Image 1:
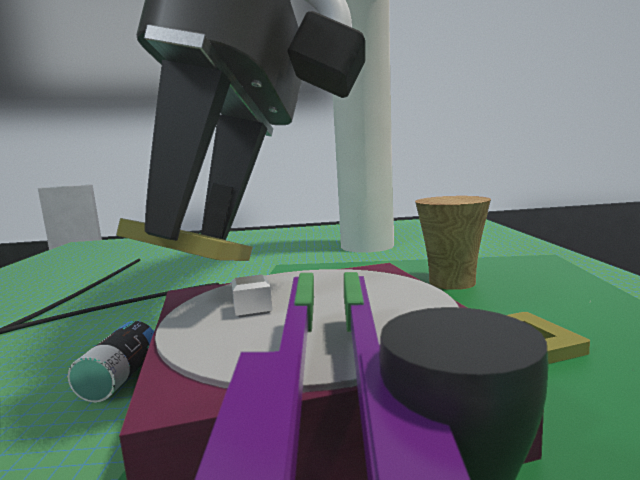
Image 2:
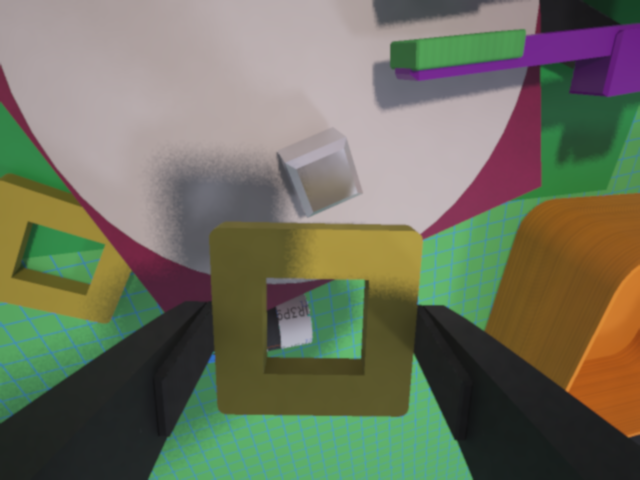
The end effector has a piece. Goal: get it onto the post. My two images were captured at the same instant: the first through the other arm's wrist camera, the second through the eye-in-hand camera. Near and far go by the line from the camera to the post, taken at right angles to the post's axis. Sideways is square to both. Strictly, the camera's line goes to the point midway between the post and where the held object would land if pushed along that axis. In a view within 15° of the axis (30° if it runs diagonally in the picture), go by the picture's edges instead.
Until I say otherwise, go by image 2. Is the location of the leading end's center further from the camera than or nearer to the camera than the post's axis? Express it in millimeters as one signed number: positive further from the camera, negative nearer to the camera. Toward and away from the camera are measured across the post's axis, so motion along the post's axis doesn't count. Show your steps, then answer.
Image 2: leading end at [314, 314], post at [328, 181]
Image 1: leading end at [188, 249], post at [249, 279]
Let g be the gap along the axis, d the offset away from image 2's camera, and s the offset to the right in image 2
s ≈ -20.5 mm
In image 2 it looks 25.2 mm out along the axis: 0.43 g + 0.88 d + 0.21 s = 25.2
In image 1 it looks 18.6 mm out along the axis: 0.96 g - 0.04 d - 0.27 s = 18.6
Solving: g = 14.7 mm, d = 26.3 mm
Answer: +26.3
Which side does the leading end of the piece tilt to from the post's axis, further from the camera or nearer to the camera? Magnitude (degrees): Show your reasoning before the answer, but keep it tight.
Leading end at [314, 314]
10 mm back along its center line: [314, 331]
If it were straight, that would be at [324, 339]
The difference has a component of 10.0 px nearer to the camera
At about 2.92 px/mm, that's 10.0 / 2.92 = 3.4 mm
Its tail end leans asin(3.4 / 10) = 20° that way, so its leading end points further from the camera
Answer: 20° further
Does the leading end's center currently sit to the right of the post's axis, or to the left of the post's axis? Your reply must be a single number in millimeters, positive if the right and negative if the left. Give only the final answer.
-20.5
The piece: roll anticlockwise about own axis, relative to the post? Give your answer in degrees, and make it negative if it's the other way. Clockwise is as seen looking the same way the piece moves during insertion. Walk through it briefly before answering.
Across its leading end, its midline runs from [221, 313] to [407, 315]
Matched to the post, that would run from [229, 345] to [403, 282]
So it's rolled about 22° clockwise
Answer: -22
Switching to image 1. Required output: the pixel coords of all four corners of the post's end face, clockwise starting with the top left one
[235, 277], [262, 274], [265, 281], [236, 285]
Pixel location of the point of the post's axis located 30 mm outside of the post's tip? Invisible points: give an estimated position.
[243, 219]
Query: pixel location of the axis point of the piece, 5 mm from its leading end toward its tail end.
[191, 239]
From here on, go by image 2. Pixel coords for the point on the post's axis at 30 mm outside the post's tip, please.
[369, 230]
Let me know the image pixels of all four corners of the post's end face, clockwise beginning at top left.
[296, 169], [343, 148], [357, 192], [313, 212]
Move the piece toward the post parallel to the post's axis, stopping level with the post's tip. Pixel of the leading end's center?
[302, 284]
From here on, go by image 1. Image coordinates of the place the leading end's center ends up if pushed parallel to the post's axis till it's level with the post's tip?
[192, 277]
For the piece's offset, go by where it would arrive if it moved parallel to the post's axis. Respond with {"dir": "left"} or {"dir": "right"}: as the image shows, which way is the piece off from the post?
{"dir": "left"}
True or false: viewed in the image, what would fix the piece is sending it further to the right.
True
